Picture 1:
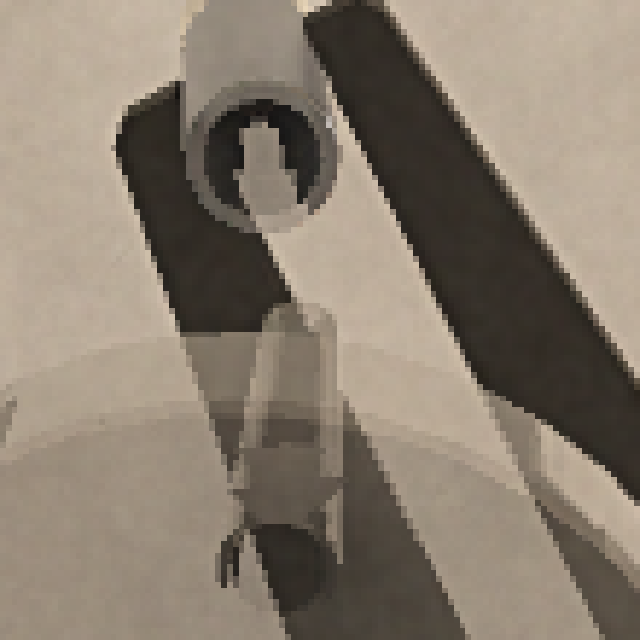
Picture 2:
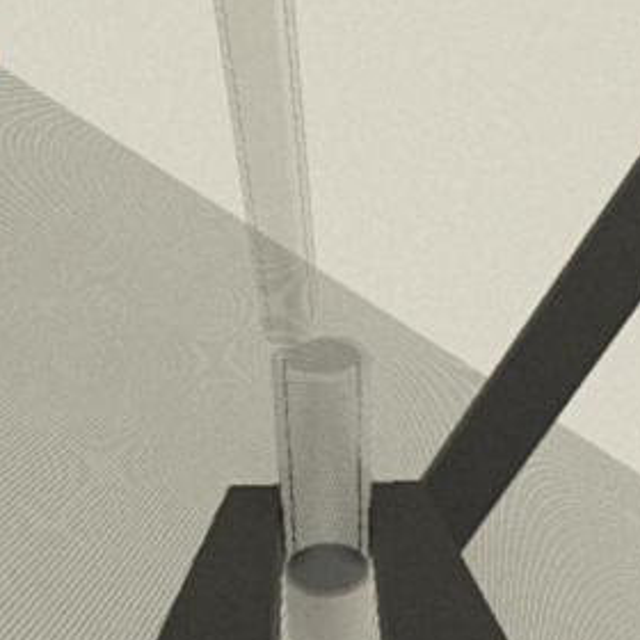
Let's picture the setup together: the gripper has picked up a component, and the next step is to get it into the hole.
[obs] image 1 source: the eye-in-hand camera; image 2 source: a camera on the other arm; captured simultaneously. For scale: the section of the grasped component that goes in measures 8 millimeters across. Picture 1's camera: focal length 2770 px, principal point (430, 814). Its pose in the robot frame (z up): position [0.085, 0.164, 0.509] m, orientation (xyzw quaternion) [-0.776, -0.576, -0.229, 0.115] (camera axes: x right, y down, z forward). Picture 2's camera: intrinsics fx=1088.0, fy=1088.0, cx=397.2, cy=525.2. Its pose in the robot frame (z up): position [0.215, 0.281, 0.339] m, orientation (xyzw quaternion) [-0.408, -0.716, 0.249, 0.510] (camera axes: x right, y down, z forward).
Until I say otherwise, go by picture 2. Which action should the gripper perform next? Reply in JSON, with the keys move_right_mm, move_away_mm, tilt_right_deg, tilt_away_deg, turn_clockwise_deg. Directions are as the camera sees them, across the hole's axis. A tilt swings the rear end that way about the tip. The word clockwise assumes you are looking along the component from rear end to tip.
{"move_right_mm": 3.3, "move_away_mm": 12.0, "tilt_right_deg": 4, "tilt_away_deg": -2, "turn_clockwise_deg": 0}
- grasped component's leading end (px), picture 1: (300, 338)
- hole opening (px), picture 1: (262, 158)
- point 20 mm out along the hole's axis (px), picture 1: (271, 231)
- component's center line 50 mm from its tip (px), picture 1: (276, 587)
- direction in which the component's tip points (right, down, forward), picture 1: [-0.01, -0.47, 0.88]
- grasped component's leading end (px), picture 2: (292, 332)
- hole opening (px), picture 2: (321, 355)
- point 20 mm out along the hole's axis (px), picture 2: (316, 199)
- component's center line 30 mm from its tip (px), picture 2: (259, 44)
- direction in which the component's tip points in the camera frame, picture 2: [0.05, 0.83, 0.56]
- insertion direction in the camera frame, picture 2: [-0.01, 0.81, 0.59]
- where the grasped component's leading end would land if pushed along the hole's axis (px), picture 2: (295, 404)
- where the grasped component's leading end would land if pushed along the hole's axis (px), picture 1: (295, 302)
